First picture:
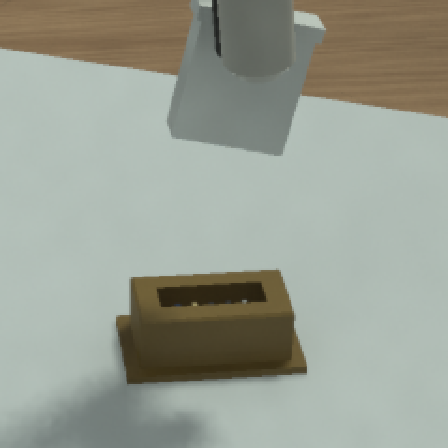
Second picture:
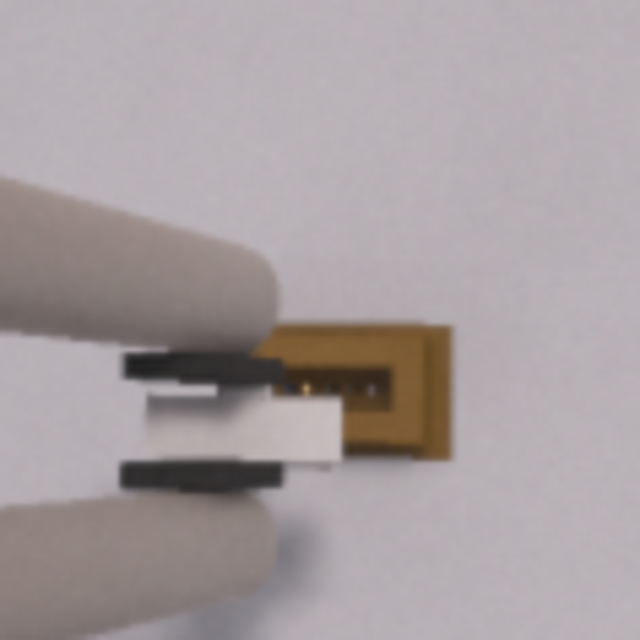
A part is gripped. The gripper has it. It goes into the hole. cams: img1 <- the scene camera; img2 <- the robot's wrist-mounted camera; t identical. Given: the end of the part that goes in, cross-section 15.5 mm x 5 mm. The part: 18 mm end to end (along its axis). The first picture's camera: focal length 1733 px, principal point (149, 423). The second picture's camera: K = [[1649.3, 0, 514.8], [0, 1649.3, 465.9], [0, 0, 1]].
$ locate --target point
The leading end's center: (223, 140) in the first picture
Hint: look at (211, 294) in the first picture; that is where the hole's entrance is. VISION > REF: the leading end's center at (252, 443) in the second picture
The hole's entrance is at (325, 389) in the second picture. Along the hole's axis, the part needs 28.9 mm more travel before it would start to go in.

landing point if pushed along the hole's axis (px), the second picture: (321, 441)
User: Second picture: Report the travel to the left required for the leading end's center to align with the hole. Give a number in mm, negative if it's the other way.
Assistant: 0
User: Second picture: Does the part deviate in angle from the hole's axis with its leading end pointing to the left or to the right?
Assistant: left
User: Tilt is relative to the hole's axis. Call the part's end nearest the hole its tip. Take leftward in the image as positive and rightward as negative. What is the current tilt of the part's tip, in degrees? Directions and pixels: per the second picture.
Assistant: 14°
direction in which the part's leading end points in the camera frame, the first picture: [-0.23, 0.83, 0.50]
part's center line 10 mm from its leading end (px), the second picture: (248, 435)
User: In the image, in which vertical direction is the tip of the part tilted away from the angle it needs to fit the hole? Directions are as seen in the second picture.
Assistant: Down
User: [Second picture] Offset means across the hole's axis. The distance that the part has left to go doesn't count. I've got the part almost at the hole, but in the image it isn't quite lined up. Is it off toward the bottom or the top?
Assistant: bottom
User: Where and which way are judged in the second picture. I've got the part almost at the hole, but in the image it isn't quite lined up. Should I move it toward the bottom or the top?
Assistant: top
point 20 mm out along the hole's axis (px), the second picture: (280, 384)
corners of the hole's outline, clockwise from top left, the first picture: (156, 287), (261, 281), (267, 301), (161, 307)
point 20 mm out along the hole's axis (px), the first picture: (216, 175)
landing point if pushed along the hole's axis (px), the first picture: (215, 317)
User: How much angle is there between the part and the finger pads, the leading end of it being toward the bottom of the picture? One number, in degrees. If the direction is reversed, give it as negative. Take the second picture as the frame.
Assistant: 5
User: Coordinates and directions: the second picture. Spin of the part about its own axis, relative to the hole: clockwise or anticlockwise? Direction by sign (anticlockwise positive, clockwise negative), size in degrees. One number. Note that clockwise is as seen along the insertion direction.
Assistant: 0
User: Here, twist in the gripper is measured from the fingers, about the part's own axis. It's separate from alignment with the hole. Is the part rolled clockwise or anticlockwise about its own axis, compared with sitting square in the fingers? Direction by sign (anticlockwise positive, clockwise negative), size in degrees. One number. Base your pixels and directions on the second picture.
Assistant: -1
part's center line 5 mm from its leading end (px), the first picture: (233, 105)
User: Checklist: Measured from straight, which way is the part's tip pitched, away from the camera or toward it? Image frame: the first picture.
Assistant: The tip is pitched 7° toward the camera.
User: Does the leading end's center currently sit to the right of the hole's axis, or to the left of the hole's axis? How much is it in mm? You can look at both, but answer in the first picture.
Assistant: 1 mm right
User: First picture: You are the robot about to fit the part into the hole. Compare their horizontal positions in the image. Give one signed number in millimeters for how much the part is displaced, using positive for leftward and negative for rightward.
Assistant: -1 mm
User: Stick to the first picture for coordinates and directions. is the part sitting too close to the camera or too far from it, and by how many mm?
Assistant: too close to the camera, 6 mm
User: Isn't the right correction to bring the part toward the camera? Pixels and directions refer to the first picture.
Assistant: No
